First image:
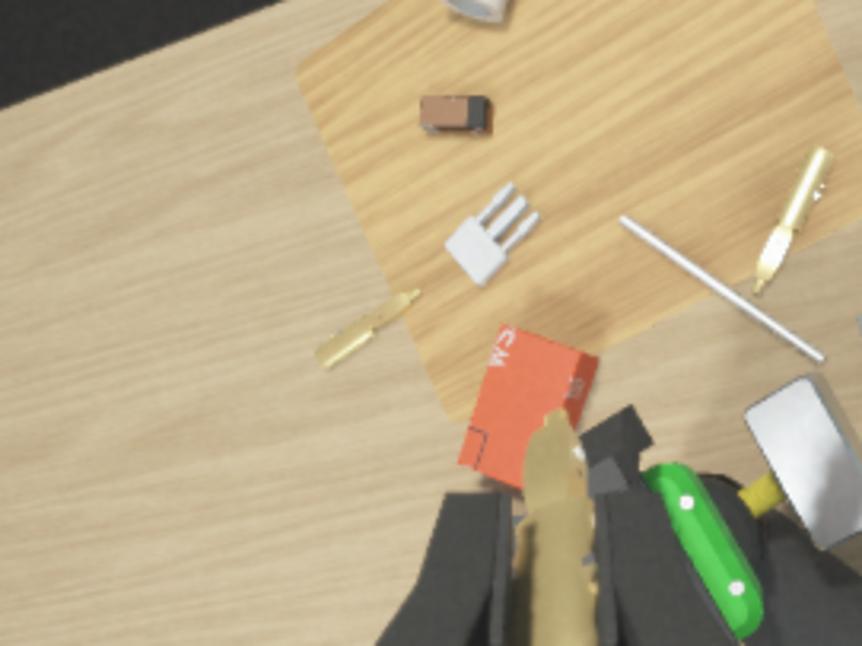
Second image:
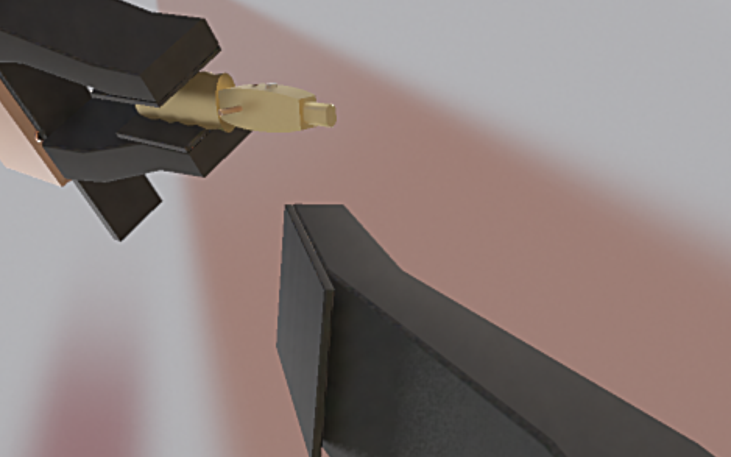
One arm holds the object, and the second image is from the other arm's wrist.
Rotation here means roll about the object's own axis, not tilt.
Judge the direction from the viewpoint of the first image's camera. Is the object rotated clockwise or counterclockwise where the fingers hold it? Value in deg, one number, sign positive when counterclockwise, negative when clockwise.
29.0
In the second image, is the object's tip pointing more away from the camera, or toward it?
toward
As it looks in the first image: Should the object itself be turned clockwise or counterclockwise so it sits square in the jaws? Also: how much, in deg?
clockwise, 29.0 degrees
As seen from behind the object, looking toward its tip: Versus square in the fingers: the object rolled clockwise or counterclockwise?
counterclockwise
